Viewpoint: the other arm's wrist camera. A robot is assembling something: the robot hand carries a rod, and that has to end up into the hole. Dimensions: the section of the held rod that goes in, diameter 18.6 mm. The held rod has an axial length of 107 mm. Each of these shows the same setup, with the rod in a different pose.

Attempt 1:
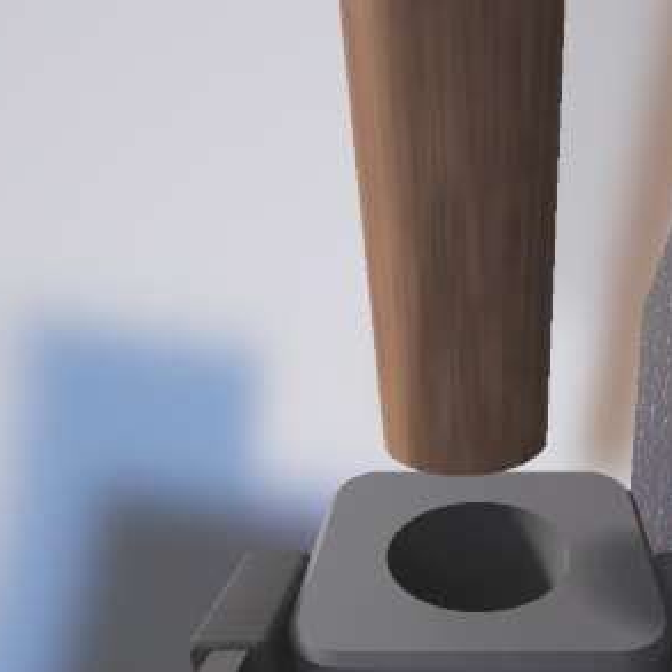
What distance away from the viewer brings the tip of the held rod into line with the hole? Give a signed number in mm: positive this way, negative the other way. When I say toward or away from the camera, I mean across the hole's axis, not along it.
-3.2

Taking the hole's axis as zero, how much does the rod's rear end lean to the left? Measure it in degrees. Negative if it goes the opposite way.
0.7

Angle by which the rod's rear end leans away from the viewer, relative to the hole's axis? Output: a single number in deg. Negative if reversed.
2.6

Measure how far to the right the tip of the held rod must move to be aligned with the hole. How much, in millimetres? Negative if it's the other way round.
1.3

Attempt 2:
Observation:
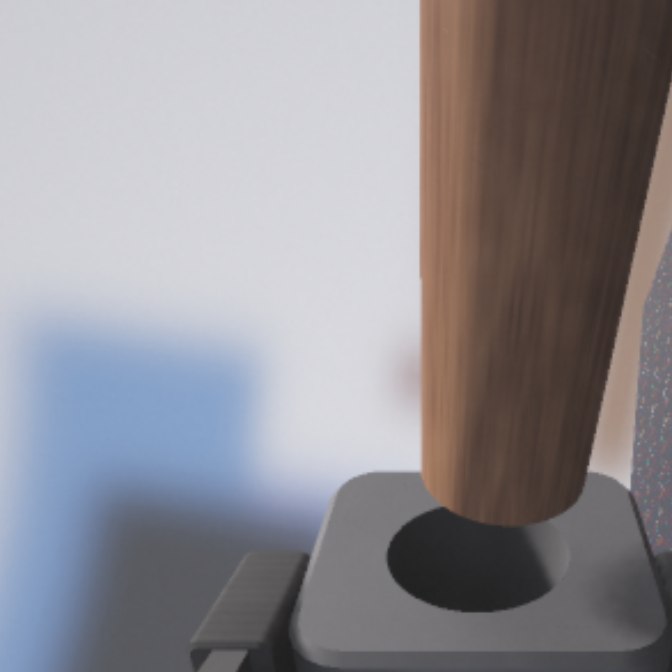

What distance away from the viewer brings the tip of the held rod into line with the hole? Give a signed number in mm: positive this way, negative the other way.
0.0

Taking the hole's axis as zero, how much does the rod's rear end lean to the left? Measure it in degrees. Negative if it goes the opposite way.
-3.7

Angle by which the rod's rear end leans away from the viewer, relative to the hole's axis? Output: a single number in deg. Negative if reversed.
-8.5

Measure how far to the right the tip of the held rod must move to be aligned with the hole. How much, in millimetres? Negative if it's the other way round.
-2.9

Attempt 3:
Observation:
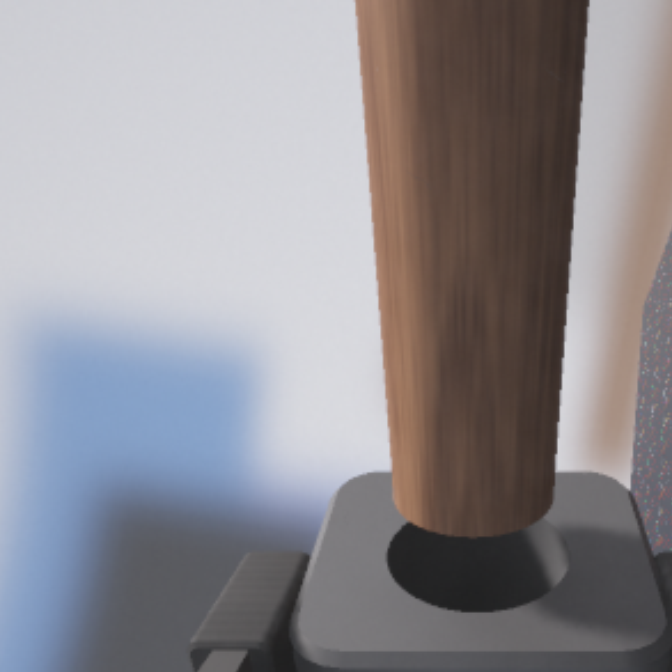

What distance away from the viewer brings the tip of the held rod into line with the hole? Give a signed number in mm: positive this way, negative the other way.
-0.6

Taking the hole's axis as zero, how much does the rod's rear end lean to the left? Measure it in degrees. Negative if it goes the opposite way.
-0.4

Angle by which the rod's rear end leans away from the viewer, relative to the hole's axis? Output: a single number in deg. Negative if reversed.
2.4

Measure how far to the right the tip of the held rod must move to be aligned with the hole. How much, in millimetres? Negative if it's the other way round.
0.5

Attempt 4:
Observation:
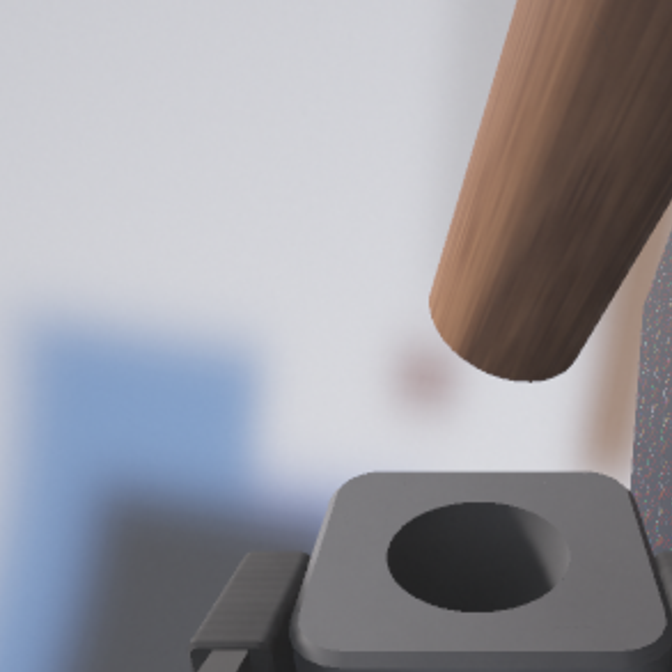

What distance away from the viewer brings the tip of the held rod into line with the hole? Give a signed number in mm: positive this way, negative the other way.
-12.2

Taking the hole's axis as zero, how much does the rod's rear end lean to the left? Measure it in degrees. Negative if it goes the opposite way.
-17.2

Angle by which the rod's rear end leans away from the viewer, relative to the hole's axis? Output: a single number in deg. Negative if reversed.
-25.6

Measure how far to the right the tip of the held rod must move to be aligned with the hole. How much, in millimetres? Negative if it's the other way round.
-3.3

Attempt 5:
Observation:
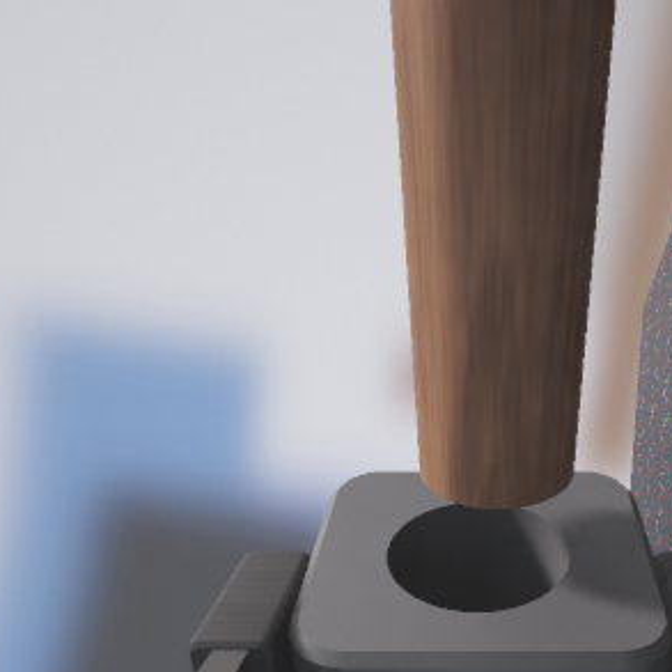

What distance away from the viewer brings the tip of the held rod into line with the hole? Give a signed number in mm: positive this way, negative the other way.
-4.9

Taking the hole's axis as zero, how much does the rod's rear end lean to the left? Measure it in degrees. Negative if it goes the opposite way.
0.0

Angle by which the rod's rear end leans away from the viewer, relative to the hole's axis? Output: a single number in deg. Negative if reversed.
0.0

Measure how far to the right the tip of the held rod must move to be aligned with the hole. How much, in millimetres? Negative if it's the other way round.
-2.2

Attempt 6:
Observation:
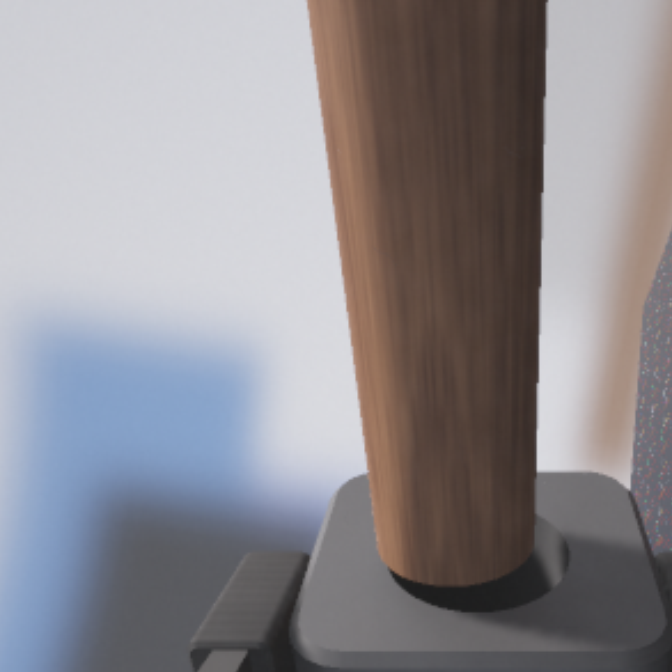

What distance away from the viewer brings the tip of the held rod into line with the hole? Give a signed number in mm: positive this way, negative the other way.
1.3

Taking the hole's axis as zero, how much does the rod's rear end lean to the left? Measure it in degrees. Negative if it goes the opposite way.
1.1

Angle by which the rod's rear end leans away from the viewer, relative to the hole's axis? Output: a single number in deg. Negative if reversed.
2.5

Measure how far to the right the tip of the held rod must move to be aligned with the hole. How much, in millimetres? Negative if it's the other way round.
2.6

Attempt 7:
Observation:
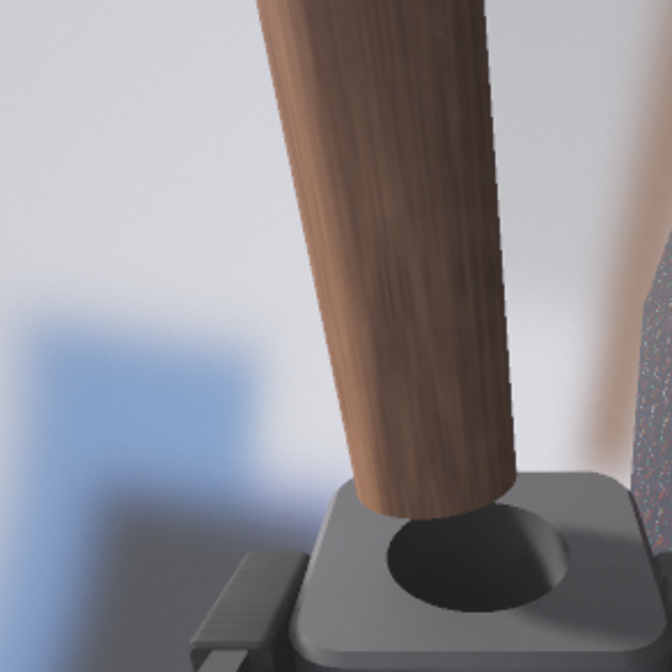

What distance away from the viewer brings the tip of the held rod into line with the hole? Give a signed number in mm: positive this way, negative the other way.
-1.4

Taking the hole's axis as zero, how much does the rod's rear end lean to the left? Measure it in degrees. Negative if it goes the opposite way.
4.8

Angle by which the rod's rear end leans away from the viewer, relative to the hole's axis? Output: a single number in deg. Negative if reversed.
5.2

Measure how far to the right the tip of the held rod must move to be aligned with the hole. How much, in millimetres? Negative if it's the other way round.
4.7

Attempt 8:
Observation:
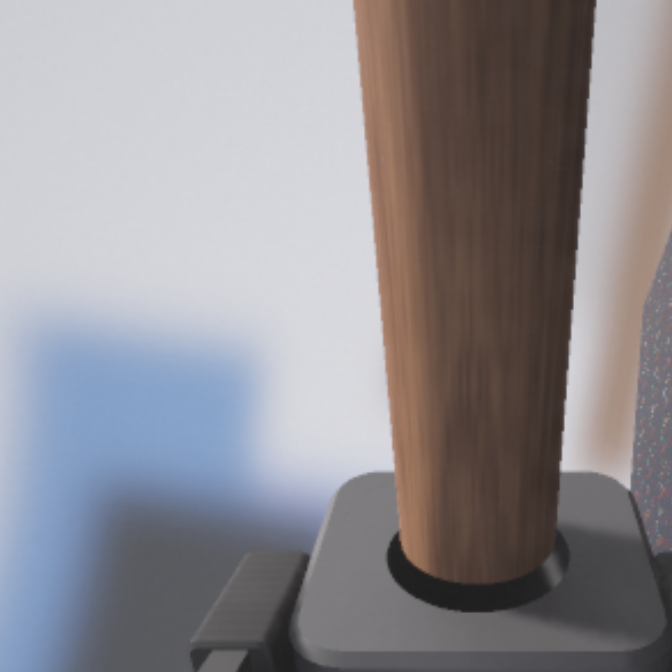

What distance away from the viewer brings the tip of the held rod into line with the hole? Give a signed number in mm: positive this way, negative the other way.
0.0

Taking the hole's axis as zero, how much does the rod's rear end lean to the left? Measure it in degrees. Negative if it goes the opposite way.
0.0

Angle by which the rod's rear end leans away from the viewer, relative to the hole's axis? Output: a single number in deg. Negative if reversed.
0.0

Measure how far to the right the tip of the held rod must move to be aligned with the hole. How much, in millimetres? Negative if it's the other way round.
0.0
